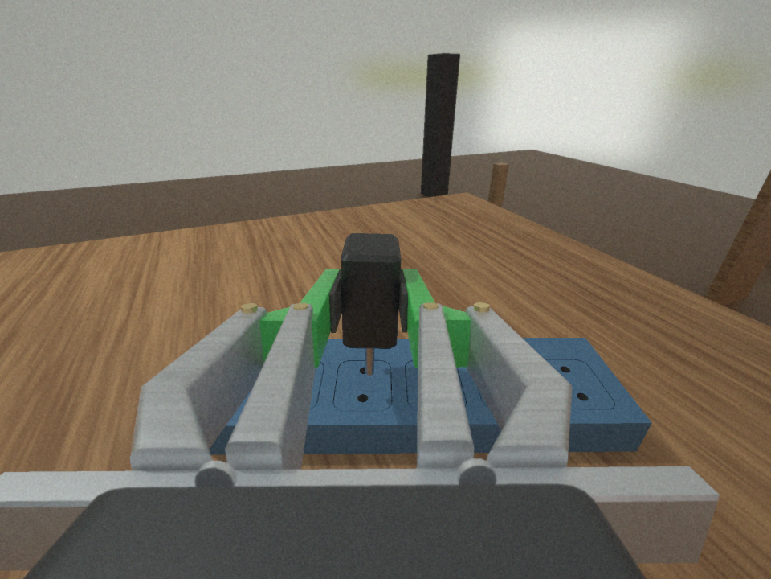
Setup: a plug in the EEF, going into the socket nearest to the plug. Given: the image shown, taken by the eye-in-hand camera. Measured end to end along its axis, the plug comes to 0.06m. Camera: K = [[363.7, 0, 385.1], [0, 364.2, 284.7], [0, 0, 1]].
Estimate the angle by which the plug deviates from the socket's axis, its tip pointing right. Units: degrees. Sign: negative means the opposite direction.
-2

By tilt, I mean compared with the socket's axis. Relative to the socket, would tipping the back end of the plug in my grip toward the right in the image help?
No
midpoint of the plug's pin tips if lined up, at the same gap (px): (362, 363)
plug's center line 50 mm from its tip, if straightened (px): (367, 269)

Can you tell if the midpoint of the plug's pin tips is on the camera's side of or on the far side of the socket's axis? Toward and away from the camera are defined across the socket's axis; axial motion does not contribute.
far side
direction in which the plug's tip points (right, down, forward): [-0.03, 0.90, 0.43]
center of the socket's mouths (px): (363, 383)

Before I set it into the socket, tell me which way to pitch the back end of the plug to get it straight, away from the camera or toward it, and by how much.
Toward the camera by 4°

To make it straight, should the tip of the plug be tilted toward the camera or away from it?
The tip should be tilted 4° away from the camera.

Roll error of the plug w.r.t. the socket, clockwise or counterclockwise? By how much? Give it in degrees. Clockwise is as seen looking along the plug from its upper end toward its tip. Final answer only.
0°
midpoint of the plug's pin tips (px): (370, 360)
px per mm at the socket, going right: 2.0
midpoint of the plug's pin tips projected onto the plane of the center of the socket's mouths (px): (370, 380)

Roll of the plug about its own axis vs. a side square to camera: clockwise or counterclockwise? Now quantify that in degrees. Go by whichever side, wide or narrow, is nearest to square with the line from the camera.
clockwise, 1°
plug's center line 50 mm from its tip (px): (371, 266)
